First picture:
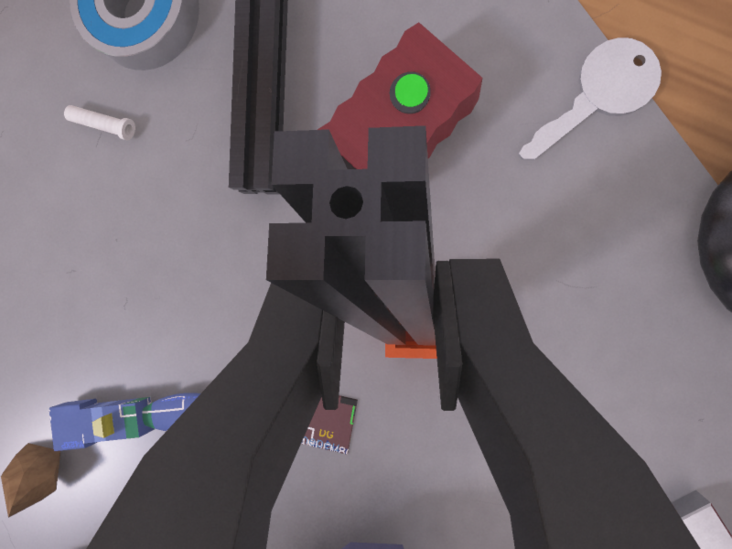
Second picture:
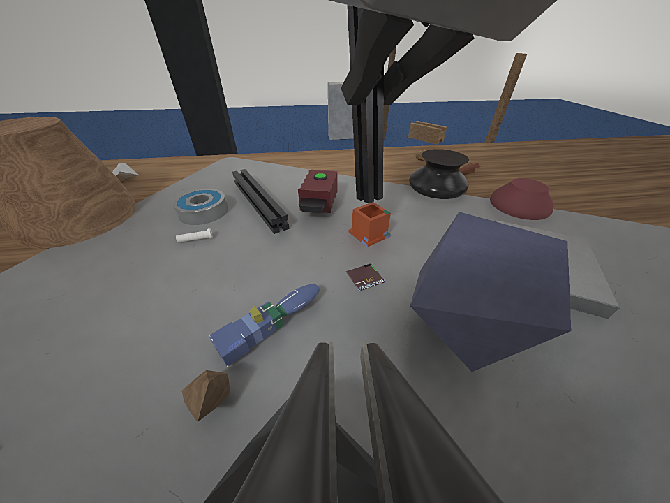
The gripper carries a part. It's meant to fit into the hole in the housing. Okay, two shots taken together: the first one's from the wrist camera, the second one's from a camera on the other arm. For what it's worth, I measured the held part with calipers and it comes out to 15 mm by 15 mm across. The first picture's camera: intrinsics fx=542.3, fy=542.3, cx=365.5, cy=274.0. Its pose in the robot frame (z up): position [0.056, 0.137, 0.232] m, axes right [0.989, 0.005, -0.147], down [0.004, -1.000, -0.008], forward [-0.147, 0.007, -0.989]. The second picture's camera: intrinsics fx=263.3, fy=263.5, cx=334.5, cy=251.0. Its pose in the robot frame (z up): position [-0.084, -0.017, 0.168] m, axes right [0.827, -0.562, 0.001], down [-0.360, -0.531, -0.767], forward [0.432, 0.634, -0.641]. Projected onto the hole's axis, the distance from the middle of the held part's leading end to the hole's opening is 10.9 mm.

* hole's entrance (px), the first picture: [419, 324]
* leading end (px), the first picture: [412, 320]
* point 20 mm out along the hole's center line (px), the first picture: [415, 330]
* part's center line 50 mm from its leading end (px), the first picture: [400, 298]
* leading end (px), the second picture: [369, 198]
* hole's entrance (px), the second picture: [371, 210]
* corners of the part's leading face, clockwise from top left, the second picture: [356, 198], [370, 194], [382, 198], [368, 203]
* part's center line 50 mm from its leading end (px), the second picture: [368, 130]
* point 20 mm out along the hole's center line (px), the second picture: [373, 188]
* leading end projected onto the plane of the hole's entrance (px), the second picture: [368, 210]
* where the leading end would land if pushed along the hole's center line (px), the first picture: [414, 317]

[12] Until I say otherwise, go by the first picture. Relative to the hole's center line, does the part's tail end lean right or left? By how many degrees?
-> right, 0.5 degrees

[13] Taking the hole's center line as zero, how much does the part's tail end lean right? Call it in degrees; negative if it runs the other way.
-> 0.5

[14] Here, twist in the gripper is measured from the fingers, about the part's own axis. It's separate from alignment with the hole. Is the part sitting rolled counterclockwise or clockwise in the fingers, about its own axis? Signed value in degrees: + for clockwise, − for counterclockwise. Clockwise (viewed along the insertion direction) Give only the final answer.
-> 1.1

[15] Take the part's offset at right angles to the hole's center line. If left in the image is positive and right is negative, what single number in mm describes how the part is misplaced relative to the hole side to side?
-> +1.6 mm

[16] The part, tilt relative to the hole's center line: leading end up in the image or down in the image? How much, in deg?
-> down, 9.8 degrees

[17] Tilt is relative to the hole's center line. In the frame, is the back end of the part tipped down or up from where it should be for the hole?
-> up

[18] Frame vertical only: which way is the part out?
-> Toward the top

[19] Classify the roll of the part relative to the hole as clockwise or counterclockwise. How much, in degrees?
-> counterclockwise, 0.4 degrees

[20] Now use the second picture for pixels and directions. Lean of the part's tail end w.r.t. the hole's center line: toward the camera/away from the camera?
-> away
